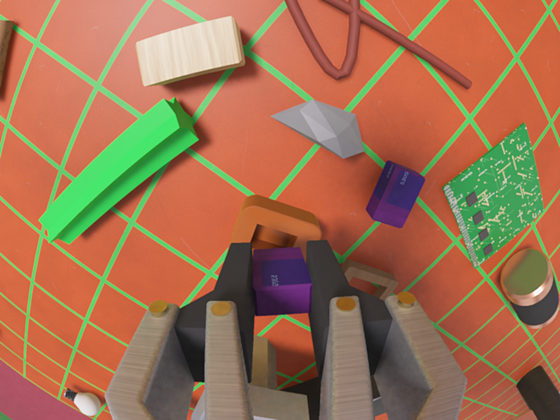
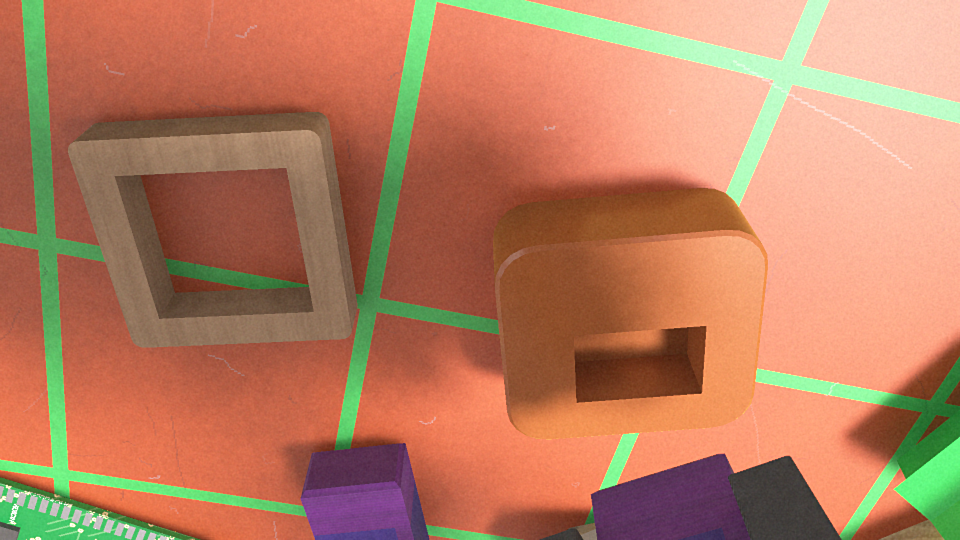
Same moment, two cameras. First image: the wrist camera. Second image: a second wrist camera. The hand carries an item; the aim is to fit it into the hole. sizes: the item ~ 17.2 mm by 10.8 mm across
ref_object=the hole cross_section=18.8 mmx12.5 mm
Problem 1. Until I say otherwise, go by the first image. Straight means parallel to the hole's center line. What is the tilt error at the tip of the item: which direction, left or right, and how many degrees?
Left, 2.8°
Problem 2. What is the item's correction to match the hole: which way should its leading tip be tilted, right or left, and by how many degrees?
Right, 2.8 degrees
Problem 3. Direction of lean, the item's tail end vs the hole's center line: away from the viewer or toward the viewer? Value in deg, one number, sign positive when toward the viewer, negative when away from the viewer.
+6.7
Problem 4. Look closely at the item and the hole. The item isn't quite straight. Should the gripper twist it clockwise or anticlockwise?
clockwise
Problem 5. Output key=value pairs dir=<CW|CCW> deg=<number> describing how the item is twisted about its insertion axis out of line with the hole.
dir=CCW deg=21.5
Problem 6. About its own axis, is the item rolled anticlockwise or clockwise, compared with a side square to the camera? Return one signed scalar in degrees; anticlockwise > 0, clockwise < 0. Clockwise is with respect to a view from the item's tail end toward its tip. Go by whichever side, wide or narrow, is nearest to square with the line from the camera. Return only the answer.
-6.0
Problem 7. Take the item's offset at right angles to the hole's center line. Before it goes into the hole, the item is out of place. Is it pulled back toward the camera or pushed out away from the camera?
Pulled back
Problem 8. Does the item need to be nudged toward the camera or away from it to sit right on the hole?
Away from it
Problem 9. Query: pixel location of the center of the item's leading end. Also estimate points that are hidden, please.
[276, 260]
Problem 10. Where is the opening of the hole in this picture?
[272, 241]
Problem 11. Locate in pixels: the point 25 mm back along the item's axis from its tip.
[282, 297]
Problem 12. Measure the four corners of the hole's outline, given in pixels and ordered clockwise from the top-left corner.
[257, 223], [297, 236], [287, 258], [248, 247]
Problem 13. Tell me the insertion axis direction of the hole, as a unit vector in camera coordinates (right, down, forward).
[-0.03, -0.42, 0.90]
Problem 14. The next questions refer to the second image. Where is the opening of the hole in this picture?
[639, 365]
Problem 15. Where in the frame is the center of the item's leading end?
[668, 492]
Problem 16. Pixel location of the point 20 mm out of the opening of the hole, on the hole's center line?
[667, 464]
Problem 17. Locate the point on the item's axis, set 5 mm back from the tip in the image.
[676, 526]
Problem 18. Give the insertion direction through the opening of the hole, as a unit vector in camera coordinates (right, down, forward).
[0.00, -0.51, 0.86]
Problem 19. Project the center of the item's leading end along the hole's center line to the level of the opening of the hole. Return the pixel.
[639, 387]
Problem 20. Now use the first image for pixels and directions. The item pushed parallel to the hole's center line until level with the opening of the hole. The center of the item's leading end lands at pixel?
[275, 233]
